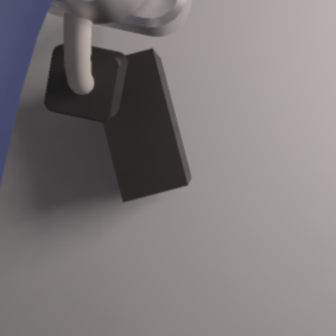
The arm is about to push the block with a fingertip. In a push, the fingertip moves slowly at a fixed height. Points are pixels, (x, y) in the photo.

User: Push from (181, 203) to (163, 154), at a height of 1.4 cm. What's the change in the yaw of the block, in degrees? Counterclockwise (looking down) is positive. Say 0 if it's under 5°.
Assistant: 0
